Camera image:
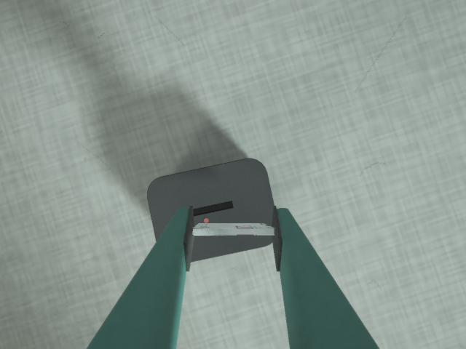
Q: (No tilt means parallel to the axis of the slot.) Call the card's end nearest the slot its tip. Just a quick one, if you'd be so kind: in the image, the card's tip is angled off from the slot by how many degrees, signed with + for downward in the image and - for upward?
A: +4°
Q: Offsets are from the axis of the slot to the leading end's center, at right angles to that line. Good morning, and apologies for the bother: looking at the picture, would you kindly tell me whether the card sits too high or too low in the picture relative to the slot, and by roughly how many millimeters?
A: Too low, by 4.7 mm
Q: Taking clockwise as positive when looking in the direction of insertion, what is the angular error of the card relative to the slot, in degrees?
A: 12°
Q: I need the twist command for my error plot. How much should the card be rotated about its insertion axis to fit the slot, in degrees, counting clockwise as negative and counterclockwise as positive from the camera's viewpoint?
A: 12°
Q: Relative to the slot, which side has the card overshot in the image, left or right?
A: Right
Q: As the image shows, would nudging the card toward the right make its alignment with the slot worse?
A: Yes
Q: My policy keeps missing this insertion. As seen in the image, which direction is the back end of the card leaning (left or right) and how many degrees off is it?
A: Right, 3 degrees
